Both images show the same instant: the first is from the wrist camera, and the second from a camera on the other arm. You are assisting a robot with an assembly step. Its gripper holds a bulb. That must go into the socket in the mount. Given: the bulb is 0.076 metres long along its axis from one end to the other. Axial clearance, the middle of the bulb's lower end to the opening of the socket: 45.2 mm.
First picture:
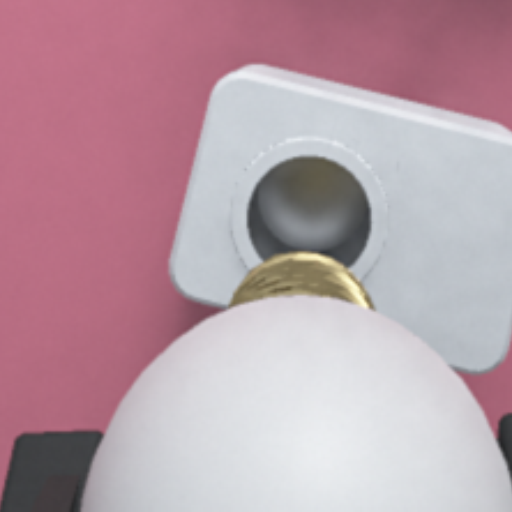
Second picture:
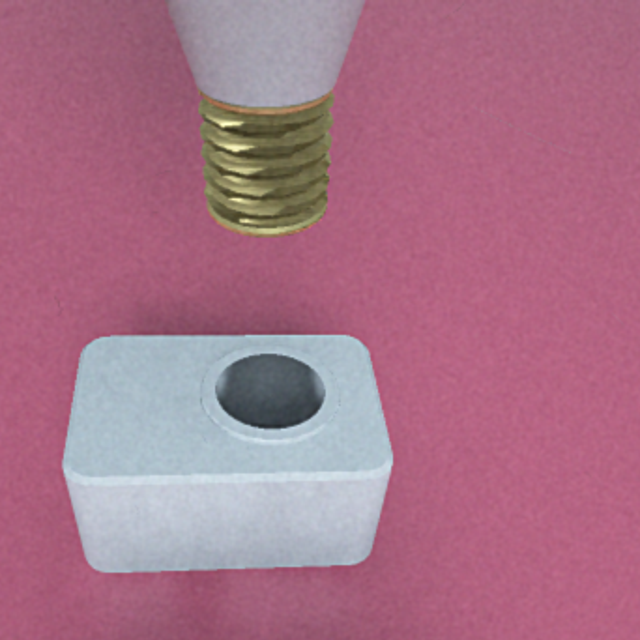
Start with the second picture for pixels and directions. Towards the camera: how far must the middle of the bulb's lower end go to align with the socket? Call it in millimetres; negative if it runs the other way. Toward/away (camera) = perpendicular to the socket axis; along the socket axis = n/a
7.2

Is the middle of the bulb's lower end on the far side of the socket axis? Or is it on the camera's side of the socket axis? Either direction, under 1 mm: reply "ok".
Far side

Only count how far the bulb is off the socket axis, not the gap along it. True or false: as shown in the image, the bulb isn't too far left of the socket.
False

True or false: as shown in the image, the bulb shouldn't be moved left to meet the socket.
True

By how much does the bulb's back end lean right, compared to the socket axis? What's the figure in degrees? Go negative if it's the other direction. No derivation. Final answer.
-3

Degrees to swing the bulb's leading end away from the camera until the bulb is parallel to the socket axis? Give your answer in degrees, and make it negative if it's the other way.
1
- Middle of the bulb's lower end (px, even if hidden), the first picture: (301, 327)
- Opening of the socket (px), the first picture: (309, 218)
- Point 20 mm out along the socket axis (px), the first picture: (305, 241)
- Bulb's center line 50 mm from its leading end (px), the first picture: (299, 503)
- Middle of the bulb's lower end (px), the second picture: (266, 207)
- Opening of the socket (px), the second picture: (270, 389)
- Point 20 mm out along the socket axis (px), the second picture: (274, 325)
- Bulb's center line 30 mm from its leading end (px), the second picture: (265, 54)
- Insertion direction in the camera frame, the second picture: [-0.05, 0.67, 0.74]
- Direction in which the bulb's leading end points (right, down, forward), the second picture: [0.00, 0.68, 0.73]
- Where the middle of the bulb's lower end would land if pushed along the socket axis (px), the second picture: (260, 369)
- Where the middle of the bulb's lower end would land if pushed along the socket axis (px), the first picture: (310, 254)
